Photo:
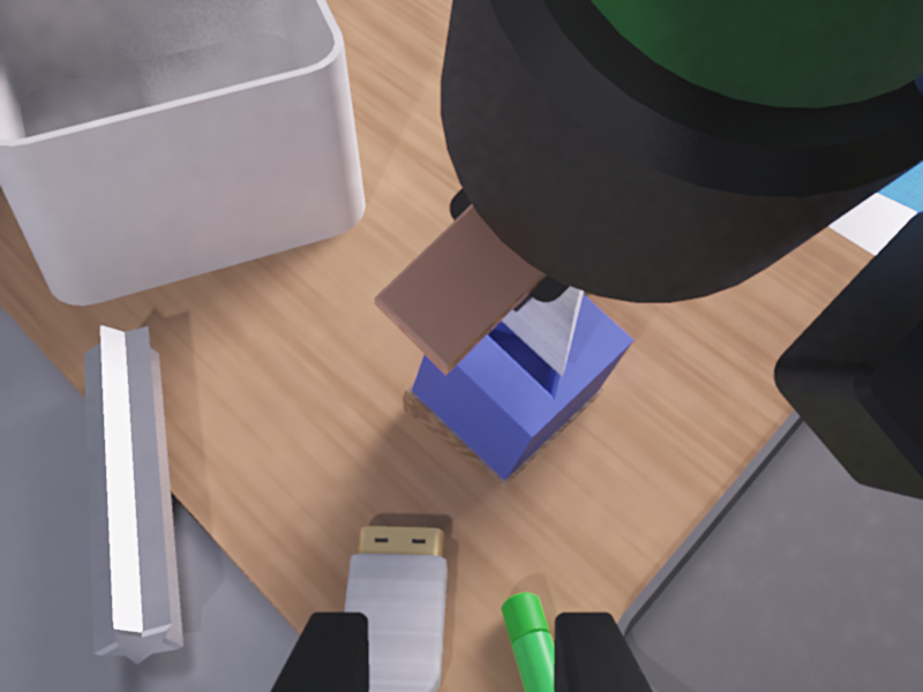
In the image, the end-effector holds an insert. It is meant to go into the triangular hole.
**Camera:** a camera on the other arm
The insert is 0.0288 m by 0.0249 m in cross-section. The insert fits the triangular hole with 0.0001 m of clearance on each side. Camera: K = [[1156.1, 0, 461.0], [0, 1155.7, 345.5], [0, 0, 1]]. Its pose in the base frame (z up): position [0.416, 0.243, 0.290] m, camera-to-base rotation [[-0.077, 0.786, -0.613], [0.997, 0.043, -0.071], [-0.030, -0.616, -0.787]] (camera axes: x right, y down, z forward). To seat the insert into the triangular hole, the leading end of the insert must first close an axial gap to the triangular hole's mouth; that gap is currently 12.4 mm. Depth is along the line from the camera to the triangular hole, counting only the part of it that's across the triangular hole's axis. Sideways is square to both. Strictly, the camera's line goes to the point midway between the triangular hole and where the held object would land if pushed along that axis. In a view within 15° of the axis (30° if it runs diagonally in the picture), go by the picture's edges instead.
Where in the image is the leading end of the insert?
[544, 318]

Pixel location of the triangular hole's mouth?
[533, 339]

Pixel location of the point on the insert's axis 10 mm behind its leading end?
[545, 307]

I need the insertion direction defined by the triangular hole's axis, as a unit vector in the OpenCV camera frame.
[-0.18, 0.44, 0.88]

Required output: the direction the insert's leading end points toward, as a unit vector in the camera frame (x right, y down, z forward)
[0.04, 0.27, 0.96]

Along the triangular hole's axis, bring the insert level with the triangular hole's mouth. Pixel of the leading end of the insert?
[533, 339]

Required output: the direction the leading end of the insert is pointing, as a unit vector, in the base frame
[-0.38, -0.02, -0.93]

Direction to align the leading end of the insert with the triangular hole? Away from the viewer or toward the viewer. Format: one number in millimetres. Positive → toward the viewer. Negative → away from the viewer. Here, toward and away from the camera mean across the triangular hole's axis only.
0

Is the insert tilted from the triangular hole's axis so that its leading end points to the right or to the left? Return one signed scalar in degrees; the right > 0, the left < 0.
6

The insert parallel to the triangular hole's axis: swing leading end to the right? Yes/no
No

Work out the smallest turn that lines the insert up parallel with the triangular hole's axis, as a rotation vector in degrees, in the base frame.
[-11, -11, 5]

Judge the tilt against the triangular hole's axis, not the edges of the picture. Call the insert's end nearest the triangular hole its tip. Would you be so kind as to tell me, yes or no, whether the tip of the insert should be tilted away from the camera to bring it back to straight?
No

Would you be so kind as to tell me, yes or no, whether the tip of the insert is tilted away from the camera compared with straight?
Yes

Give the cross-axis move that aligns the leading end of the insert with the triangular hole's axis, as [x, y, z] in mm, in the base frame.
[0.0, -0.1, 0.0]
